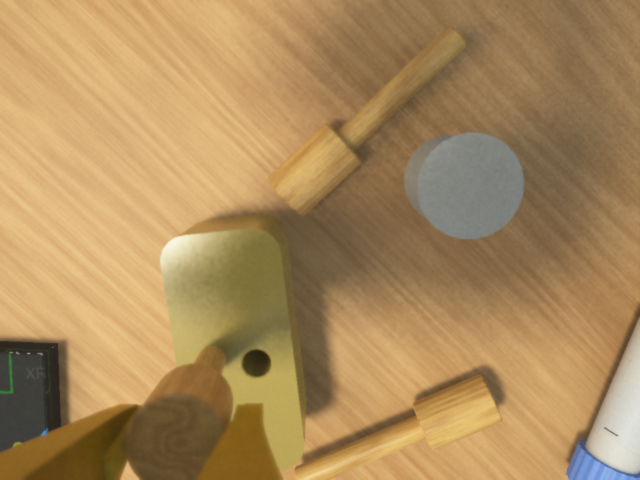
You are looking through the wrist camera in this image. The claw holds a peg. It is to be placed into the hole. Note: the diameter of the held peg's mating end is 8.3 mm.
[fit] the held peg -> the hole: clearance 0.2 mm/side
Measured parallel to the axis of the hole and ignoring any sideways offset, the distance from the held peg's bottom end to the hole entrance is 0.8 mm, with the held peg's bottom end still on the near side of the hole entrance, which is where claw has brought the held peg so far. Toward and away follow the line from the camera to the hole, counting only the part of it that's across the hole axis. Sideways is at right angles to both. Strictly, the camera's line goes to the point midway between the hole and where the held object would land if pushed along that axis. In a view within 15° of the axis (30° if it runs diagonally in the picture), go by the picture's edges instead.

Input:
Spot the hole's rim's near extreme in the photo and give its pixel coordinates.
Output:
(261, 350)
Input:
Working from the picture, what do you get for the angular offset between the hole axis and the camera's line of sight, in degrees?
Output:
23
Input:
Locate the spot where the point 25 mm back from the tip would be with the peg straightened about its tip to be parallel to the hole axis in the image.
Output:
(193, 396)
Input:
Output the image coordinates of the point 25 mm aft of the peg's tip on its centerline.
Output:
(203, 378)
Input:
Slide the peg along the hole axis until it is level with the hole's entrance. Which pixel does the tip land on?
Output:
(212, 358)
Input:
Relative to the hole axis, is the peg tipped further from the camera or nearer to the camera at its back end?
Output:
nearer
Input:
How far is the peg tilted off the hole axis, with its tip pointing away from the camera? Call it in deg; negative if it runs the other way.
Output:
12
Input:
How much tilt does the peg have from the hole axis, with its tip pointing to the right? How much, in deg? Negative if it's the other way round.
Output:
-2
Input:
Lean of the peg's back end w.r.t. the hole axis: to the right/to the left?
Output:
right
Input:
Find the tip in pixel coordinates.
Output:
(211, 359)
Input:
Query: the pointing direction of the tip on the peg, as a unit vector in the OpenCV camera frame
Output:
[-0.10, 0.01, 0.99]
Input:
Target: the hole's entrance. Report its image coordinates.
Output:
(256, 363)
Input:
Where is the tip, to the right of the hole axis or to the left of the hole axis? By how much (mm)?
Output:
12.9 mm left
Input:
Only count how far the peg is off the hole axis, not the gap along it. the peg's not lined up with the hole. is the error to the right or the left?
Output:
to the left
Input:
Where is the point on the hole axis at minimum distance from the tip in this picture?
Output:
(256, 364)
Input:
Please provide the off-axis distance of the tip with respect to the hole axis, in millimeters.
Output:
13.3
